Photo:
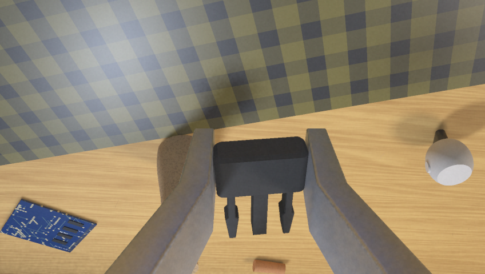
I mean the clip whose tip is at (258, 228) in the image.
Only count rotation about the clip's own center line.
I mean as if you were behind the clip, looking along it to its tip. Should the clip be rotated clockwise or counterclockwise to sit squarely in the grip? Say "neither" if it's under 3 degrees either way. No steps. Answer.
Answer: clockwise
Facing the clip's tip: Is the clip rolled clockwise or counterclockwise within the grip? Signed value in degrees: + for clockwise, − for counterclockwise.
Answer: 6.0
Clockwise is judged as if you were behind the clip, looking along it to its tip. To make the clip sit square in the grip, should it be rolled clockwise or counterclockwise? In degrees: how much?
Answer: 6.0 degrees clockwise
